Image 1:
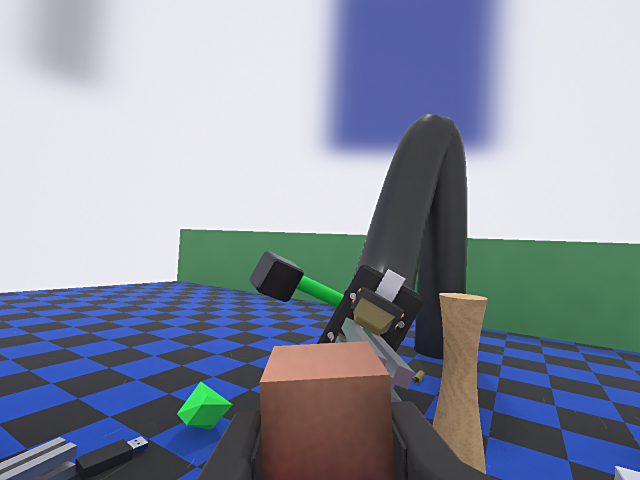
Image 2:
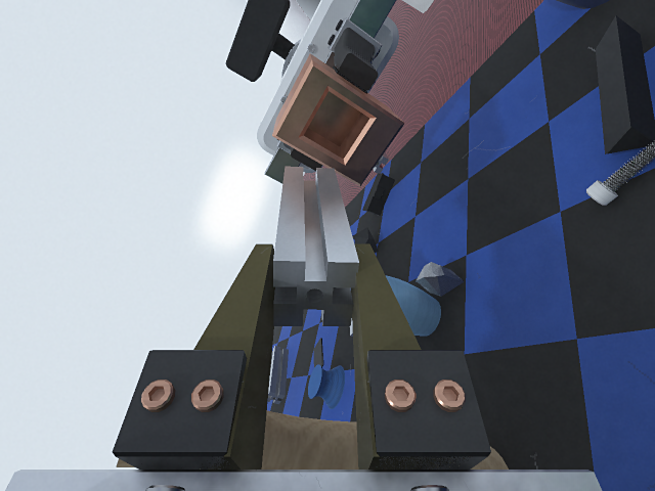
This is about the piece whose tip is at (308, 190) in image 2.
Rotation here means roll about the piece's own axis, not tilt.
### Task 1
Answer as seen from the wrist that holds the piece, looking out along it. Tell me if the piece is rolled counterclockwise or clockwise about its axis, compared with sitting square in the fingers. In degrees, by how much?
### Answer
Clockwise, 4 degrees
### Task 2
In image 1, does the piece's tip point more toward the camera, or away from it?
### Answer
Toward
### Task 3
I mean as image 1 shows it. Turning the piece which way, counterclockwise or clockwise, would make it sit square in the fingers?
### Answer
Clockwise
